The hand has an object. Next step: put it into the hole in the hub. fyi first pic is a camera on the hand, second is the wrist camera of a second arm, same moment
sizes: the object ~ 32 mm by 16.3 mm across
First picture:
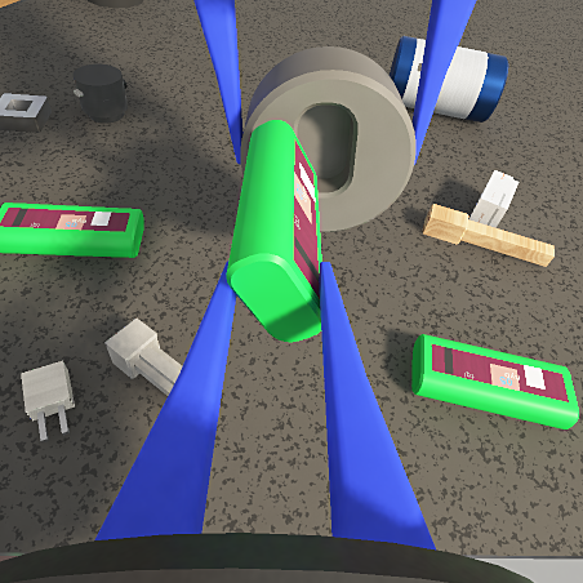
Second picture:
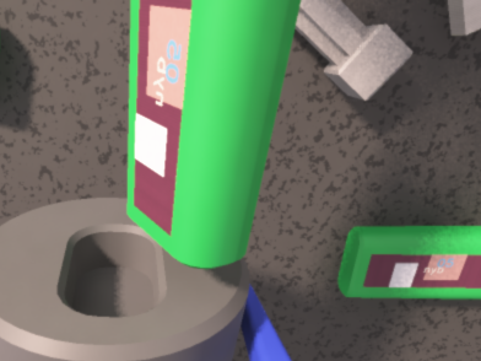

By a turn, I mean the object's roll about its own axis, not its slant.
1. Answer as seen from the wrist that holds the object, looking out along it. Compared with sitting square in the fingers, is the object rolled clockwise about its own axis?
no
